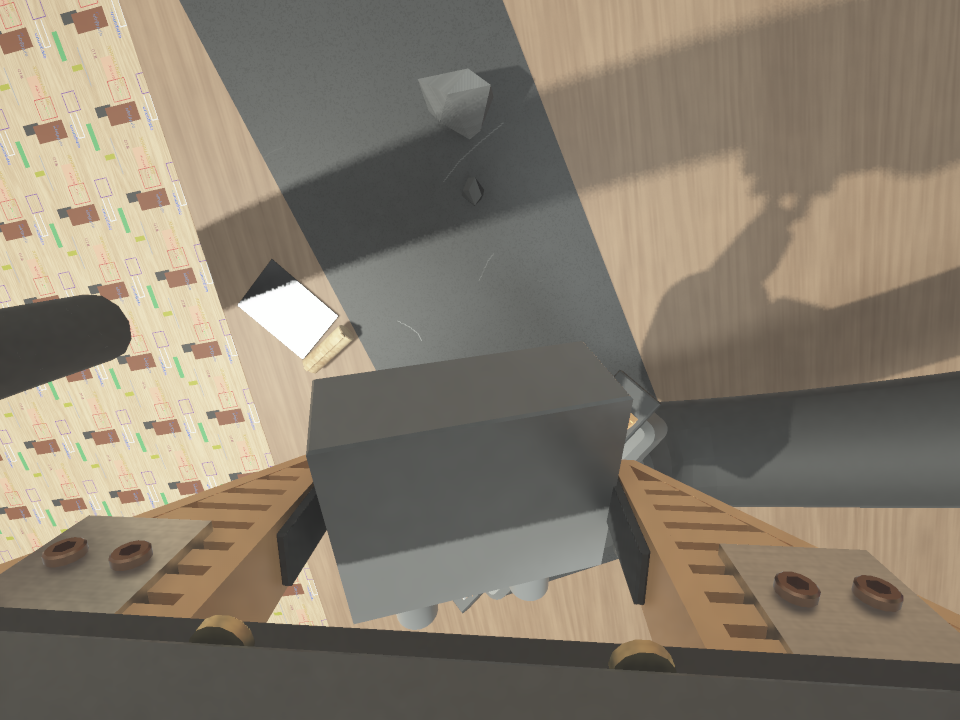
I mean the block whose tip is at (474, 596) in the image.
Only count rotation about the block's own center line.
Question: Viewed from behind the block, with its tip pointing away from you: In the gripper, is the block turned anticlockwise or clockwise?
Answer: Anticlockwise
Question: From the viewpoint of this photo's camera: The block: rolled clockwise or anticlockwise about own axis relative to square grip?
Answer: Anticlockwise
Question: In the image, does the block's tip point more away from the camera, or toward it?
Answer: Away
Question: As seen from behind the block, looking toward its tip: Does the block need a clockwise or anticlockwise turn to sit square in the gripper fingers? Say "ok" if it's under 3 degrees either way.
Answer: Clockwise
